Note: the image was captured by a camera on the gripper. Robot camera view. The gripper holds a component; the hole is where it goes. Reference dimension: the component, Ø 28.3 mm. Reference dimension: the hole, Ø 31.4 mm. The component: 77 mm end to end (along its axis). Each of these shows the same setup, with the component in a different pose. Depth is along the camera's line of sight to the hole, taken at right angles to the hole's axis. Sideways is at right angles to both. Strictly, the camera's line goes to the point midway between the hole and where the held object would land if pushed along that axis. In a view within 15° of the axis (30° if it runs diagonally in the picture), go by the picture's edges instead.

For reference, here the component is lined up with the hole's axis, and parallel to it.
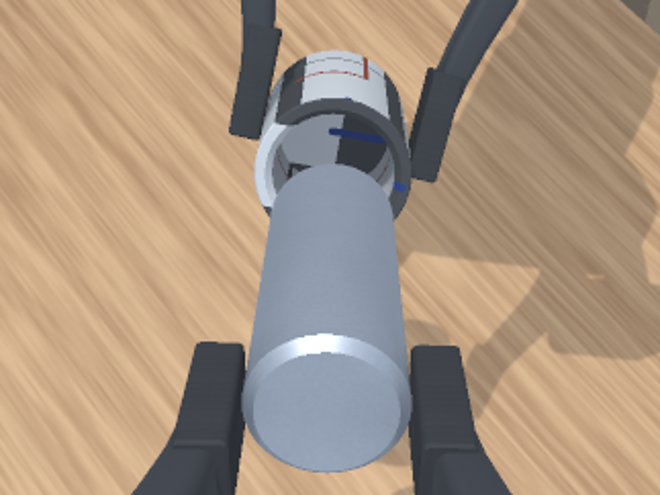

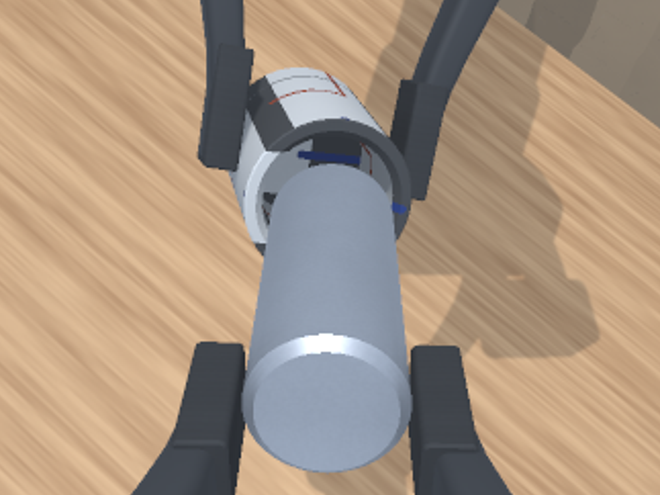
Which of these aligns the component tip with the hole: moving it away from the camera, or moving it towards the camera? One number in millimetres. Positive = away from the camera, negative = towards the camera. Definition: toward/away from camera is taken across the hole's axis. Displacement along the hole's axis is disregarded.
-2.0

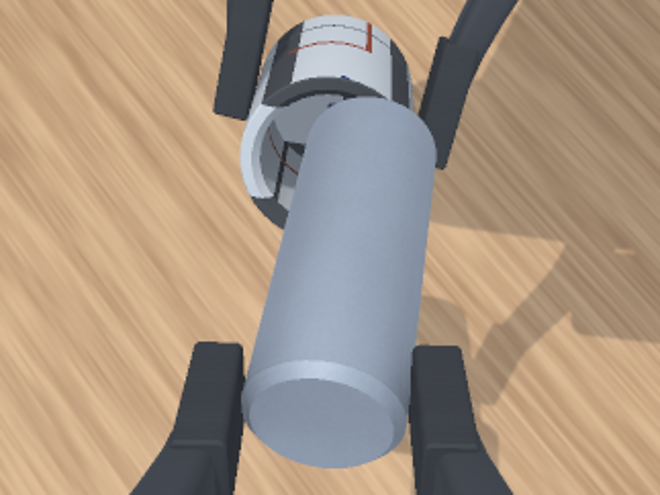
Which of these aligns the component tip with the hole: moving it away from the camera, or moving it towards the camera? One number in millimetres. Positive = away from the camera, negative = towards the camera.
+6.5
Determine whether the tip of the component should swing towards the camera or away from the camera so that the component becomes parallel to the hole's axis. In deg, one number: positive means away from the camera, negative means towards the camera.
+12

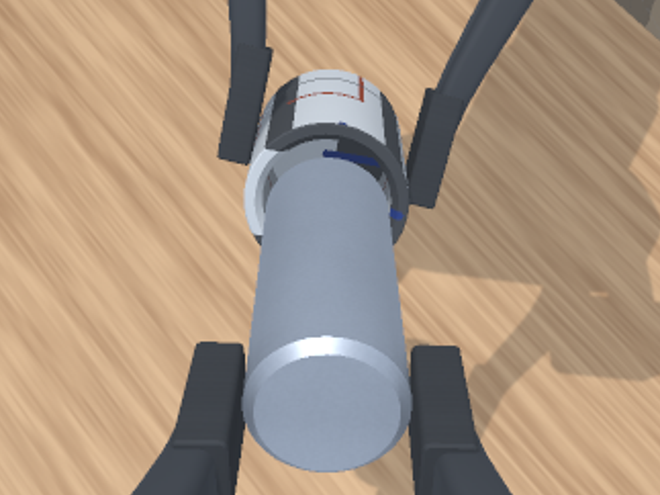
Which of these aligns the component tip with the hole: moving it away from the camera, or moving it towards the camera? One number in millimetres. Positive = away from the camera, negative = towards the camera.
+2.9
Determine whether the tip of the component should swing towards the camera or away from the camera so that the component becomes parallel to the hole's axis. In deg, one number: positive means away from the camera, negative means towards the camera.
+1
